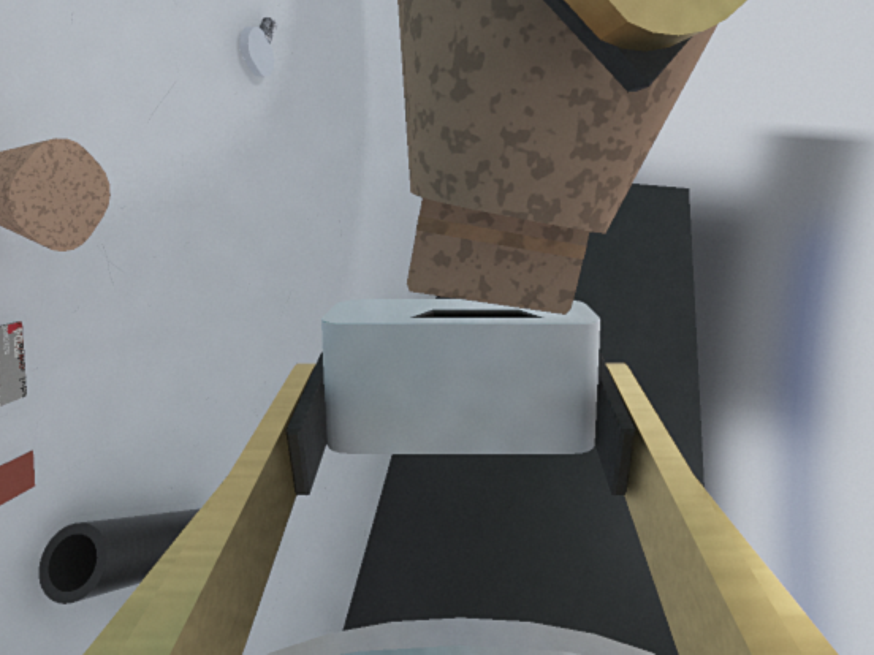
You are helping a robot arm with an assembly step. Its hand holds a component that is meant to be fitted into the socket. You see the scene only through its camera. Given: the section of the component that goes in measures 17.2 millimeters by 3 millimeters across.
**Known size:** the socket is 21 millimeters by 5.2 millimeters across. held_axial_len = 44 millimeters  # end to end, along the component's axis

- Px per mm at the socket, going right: 5.9
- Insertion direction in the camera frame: [0.00, 0.99, 0.17]
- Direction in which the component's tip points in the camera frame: [-0.19, 0.97, 0.16]
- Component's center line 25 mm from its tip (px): x=539, y=46
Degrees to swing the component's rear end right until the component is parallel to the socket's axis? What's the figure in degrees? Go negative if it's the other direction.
-11
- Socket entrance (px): x=476, y=313
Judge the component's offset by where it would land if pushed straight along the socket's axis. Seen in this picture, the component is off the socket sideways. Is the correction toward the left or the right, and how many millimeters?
Toward the left, 1 mm
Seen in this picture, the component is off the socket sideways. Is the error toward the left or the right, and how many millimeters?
Toward the right, 1 mm
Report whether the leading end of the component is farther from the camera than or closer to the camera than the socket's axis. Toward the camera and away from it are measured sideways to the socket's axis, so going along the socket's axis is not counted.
Closer
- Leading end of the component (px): x=486, y=300
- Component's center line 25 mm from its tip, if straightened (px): x=488, y=41
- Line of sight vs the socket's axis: 76 deg
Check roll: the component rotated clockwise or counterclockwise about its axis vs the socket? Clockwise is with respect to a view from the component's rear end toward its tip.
Counterclockwise
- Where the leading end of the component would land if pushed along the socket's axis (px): x=485, y=395
